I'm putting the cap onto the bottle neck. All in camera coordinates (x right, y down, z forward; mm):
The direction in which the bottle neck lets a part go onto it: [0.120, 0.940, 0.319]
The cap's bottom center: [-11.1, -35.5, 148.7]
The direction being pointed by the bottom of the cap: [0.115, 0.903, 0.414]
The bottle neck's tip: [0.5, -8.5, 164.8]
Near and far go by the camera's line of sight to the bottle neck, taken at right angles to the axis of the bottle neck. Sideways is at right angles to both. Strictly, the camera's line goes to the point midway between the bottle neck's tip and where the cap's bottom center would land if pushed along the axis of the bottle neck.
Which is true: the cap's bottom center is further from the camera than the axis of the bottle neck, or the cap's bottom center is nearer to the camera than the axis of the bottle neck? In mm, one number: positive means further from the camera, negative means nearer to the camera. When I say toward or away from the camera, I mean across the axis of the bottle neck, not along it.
-6
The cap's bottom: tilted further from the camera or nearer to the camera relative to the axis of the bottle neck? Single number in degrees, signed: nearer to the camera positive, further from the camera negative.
-6
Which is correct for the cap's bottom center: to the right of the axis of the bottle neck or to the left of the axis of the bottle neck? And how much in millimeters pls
left, 8 mm
